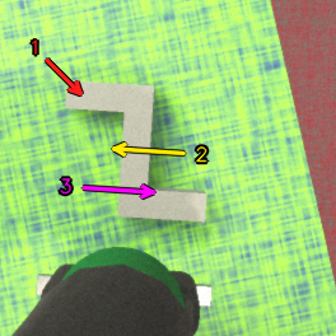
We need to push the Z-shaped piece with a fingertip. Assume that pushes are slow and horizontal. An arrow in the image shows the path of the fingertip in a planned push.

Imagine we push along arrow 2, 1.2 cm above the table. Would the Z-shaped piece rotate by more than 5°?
No
